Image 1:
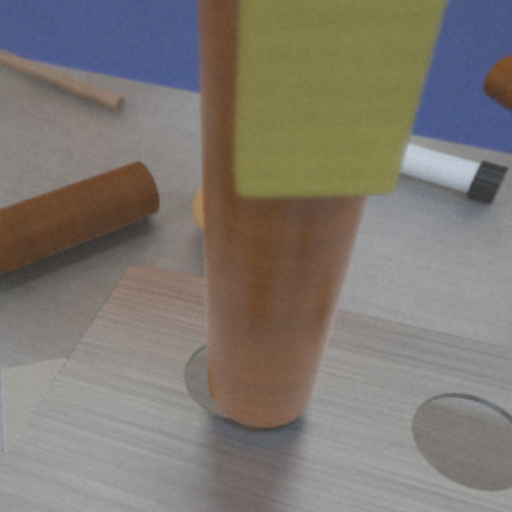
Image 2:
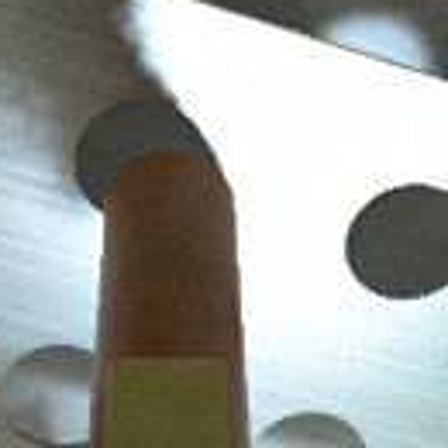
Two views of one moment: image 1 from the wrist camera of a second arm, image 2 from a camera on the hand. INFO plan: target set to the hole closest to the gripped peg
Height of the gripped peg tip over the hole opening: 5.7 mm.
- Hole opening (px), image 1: (236, 375)
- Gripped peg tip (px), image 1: (261, 379)
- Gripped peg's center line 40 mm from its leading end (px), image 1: (277, 242)
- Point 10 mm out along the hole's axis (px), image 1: (238, 345)
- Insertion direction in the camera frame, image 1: [0.01, 0.68, 0.73]
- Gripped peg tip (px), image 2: (170, 208)
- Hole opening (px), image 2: (142, 164)
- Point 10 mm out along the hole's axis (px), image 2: (142, 188)
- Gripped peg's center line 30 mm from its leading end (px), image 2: (169, 316)
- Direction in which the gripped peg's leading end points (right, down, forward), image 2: [0.00, -0.64, 0.77]
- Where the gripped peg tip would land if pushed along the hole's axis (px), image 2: (169, 193)
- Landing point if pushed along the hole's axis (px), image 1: (258, 396)
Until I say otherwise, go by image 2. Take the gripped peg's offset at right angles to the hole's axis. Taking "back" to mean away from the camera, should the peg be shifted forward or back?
forward
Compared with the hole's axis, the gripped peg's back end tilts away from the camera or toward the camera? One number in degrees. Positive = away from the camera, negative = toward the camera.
8
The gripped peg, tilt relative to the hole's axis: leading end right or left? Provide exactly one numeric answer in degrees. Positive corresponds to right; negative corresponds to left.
2
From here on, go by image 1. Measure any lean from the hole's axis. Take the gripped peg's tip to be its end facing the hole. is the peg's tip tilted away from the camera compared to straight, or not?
yes
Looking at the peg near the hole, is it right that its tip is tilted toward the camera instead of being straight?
No
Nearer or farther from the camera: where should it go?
farther
